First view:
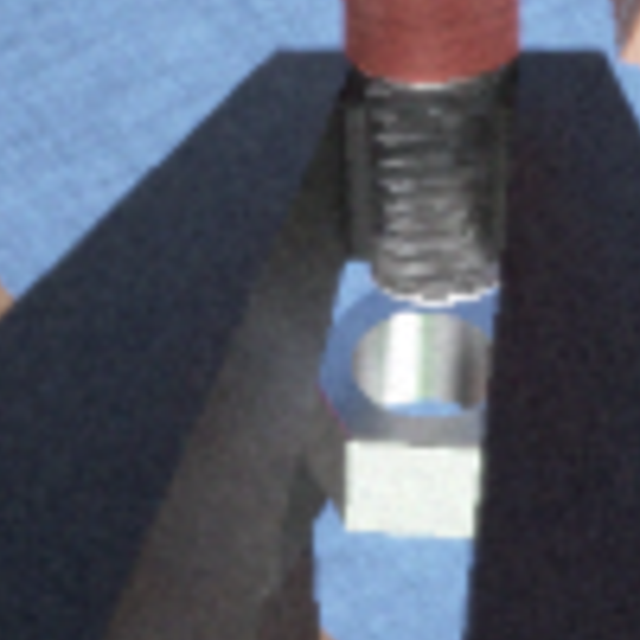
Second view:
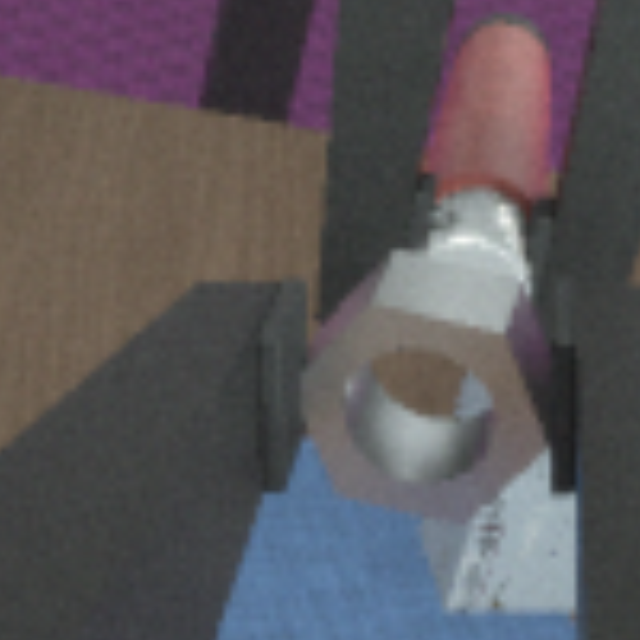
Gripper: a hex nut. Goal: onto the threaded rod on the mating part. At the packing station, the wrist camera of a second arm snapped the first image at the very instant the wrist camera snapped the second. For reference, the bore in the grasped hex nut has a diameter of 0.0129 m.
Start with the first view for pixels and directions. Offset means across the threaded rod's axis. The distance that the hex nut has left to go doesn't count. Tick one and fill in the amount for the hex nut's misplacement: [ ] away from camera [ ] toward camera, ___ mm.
Away from camera, 2.5 mm
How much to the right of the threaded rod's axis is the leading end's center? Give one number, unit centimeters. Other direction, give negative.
-0.11
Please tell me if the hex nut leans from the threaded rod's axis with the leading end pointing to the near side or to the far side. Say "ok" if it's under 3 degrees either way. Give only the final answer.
Near side
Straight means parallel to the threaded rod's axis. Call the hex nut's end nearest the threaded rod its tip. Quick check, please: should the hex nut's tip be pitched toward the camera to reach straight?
No
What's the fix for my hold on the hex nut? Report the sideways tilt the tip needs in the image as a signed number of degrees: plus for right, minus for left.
-4°
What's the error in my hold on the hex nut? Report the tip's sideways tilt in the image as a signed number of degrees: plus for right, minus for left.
4°
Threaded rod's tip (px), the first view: x=437, y=271
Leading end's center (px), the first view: x=426, y=362
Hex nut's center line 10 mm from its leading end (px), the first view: x=421, y=449
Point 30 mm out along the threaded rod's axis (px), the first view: x=445, y=578
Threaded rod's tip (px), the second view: x=466, y=299
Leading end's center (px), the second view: x=440, y=357
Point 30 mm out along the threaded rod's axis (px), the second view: x=447, y=416
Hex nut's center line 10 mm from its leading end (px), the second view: x=419, y=415
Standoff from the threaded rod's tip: 1.01 cm
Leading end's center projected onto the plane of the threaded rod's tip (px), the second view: x=447, y=321
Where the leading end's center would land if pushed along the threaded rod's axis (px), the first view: x=424, y=257
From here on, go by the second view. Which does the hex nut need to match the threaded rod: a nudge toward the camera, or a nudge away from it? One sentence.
It needs a nudge toward the camera.
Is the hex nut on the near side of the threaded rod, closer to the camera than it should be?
No
